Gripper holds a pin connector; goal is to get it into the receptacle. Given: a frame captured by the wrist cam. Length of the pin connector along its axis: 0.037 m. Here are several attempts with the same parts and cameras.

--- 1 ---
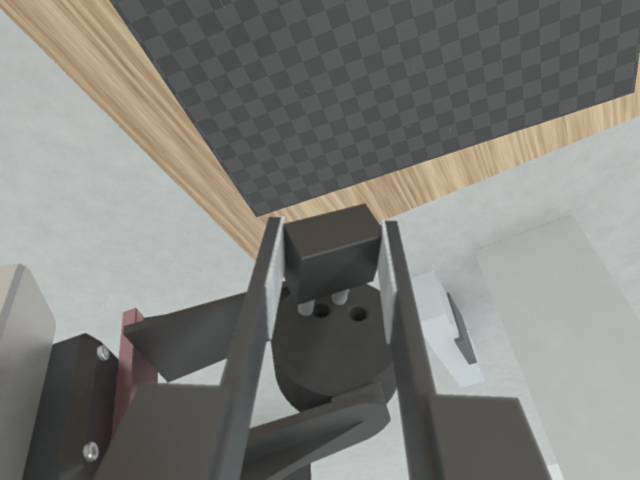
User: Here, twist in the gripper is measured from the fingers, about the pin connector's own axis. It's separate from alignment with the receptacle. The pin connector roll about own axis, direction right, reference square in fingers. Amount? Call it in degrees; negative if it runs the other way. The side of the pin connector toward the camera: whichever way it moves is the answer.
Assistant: 25.9
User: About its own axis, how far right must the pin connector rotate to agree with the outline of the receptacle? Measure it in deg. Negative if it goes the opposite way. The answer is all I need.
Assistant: -30.2
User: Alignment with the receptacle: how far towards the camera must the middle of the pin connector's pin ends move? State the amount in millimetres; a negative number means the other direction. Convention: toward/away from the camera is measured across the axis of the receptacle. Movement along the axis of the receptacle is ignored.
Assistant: 1.5

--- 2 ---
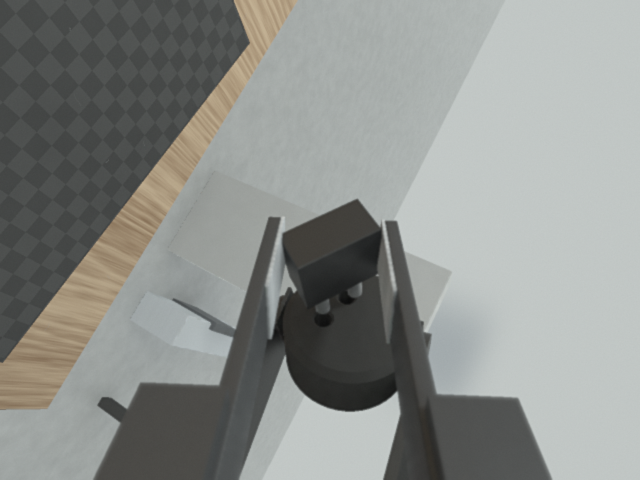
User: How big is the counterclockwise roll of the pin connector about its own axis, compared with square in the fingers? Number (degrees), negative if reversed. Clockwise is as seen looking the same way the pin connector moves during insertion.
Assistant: 29.3
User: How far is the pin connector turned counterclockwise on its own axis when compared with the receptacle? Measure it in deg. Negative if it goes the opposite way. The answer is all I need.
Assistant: -21.9
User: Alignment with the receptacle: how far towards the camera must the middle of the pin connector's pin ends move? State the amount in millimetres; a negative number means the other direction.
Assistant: 1.6

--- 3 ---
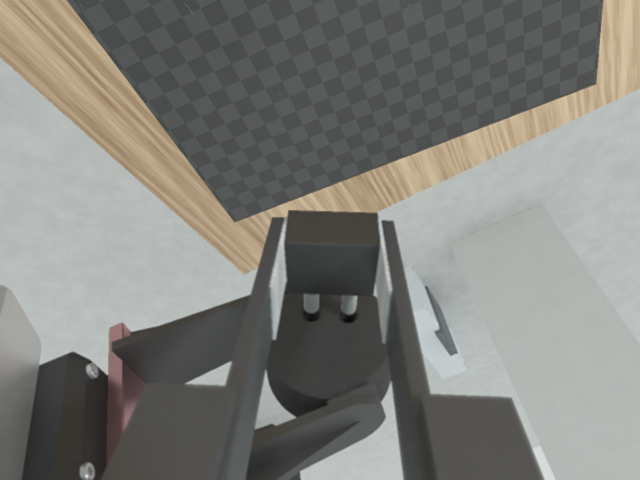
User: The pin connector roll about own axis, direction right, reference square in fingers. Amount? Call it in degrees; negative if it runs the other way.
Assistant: 0.0
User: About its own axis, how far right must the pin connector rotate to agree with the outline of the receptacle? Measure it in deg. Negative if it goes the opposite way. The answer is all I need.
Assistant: 0.0
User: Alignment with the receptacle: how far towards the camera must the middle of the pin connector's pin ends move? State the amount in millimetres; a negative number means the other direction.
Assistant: 0.0

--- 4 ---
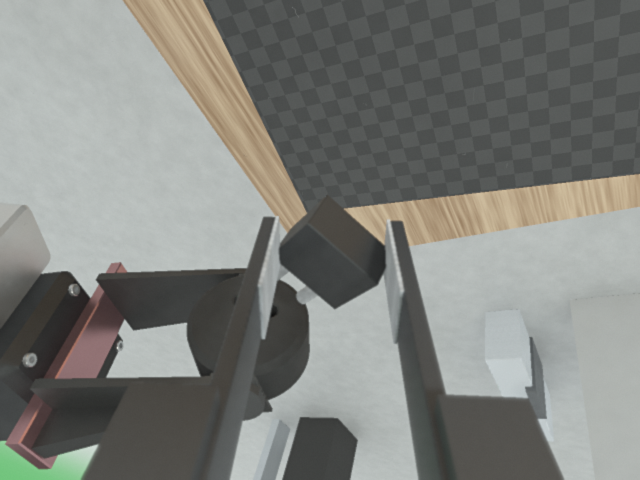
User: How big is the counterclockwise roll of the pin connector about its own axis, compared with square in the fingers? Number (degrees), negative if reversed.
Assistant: -26.1
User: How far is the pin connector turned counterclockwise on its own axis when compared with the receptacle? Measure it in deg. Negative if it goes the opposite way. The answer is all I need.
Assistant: -0.3
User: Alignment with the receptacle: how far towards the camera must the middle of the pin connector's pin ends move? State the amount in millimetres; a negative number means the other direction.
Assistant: -9.0

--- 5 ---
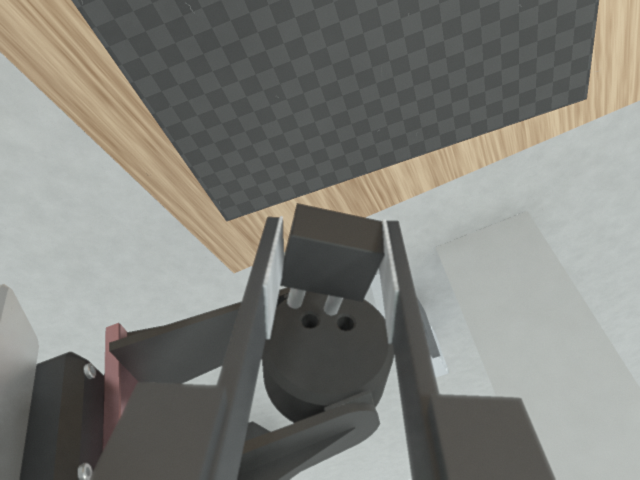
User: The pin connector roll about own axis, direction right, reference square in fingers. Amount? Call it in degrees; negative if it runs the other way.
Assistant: -2.0
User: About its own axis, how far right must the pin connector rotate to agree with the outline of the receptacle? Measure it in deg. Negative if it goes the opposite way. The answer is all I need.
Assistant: 1.8
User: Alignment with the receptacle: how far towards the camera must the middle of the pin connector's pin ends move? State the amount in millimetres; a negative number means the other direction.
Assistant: 0.0

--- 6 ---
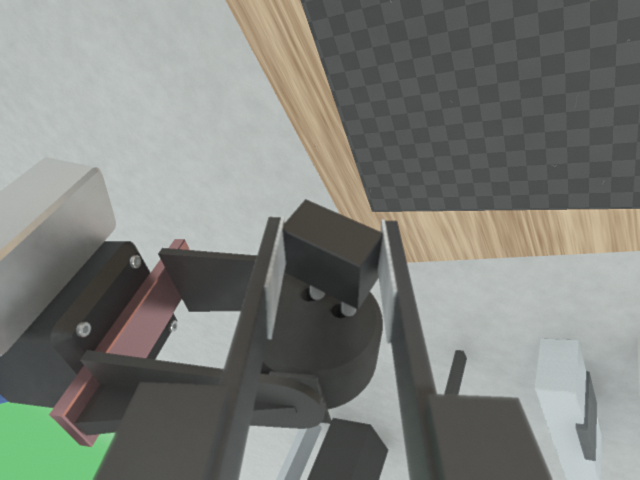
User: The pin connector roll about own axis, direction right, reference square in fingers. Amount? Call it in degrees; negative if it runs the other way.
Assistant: -29.7
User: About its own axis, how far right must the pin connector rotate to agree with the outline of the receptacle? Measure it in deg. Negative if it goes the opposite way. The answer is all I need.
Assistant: -1.4
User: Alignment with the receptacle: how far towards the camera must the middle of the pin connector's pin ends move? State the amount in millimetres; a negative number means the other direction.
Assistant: -0.3

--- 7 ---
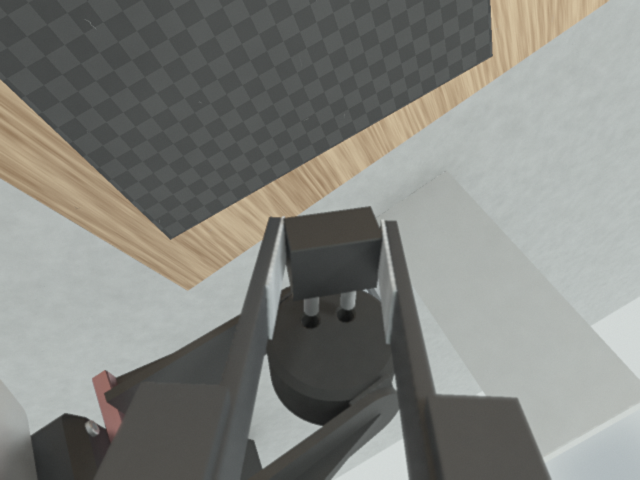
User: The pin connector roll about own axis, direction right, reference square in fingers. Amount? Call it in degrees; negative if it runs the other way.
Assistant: 14.0
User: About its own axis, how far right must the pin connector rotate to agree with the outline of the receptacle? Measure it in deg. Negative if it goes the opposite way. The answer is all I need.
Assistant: 0.0
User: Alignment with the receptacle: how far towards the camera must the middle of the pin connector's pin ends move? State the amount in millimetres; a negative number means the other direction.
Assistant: 0.0

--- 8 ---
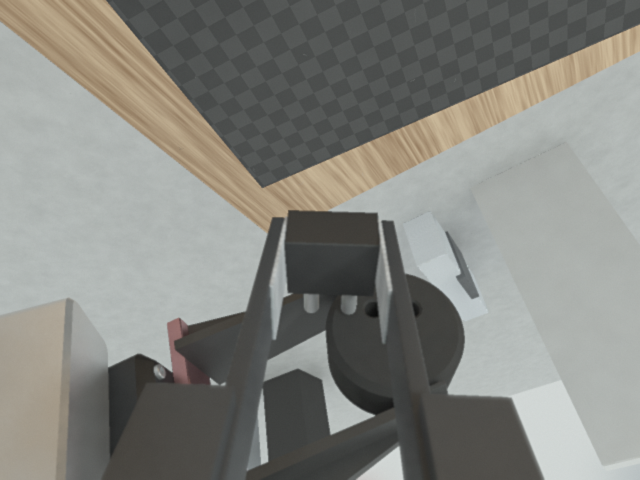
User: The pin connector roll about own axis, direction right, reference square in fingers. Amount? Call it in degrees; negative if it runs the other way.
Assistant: 0.0
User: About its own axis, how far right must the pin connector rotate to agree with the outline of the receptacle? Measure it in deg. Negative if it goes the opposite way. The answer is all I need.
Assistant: 0.5
